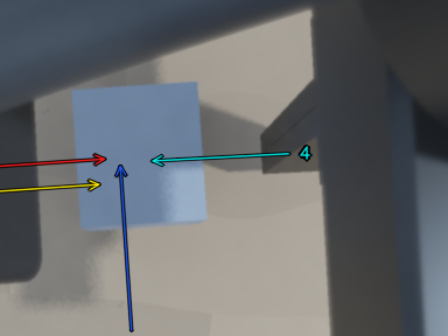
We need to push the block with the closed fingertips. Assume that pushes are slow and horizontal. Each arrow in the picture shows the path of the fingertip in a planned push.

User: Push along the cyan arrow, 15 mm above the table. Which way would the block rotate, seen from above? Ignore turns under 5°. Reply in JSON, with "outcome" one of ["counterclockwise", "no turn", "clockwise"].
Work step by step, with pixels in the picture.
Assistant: The push goes from [289, 153] to [152, 160].
In the picture, it goes mostly left.
The center of mass is at [139, 161].
The push's line passes through the center of mass.
Pushing left, through the center of mass, slides it with almost no turn.
Answer: {"outcome": "no turn"}
